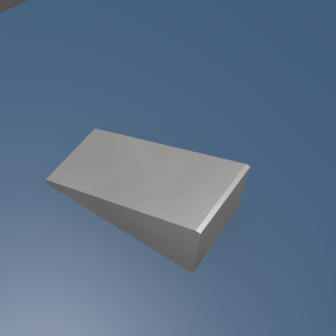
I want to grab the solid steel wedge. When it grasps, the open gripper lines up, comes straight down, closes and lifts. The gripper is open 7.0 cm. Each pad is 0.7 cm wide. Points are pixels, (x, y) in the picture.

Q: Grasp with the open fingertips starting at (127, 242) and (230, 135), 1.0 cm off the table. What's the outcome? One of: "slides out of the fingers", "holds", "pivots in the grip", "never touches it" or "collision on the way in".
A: holds
